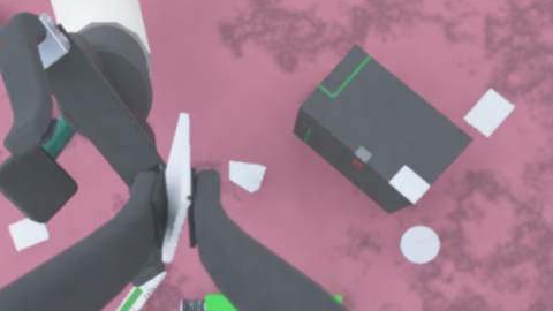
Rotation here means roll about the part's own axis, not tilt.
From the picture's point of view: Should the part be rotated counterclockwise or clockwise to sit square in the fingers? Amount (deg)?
17° counterclockwise
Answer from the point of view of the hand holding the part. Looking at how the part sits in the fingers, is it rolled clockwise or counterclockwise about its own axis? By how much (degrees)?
17° clockwise
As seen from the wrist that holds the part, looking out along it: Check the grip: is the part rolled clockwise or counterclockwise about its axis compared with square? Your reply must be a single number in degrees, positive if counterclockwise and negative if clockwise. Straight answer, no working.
-17
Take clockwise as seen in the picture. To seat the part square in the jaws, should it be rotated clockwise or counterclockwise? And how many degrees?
17° counterclockwise
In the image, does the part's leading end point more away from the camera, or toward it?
away
